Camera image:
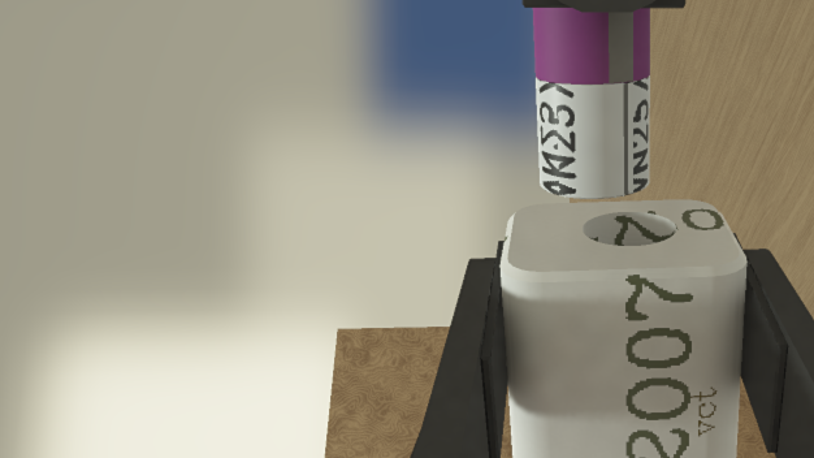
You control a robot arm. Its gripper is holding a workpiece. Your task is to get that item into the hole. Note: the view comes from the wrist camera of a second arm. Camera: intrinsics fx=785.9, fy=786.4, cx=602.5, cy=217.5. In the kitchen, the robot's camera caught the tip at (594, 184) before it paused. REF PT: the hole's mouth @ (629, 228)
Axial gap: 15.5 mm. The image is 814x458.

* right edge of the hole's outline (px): (676, 227)
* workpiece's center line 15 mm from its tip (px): (592, 68)
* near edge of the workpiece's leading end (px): (593, 200)
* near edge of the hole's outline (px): (630, 246)
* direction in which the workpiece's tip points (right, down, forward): [0.01, 0.95, 0.32]
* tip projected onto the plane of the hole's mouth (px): (596, 292)
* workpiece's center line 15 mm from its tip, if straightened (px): (592, 69)
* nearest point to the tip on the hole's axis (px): (629, 137)
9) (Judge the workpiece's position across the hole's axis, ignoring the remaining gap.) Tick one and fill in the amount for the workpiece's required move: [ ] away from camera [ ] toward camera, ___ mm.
Away from camera, 24.1 mm
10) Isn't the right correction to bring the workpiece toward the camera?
No
